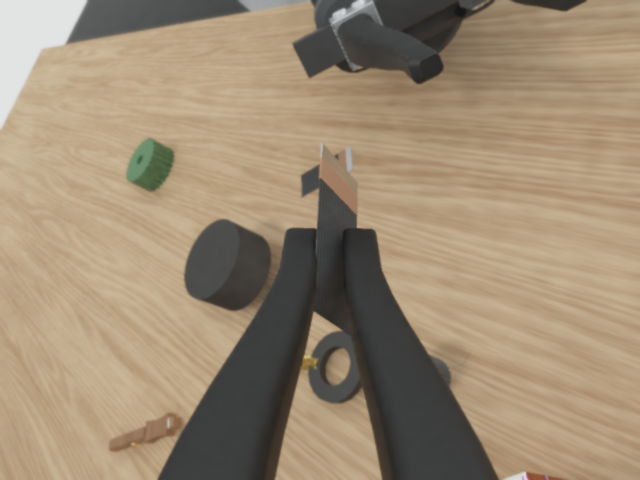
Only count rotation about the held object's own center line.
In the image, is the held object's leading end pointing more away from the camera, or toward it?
away
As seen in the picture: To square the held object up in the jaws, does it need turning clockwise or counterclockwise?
clockwise
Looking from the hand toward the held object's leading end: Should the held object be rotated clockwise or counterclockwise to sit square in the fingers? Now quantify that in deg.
clockwise, 30 degrees
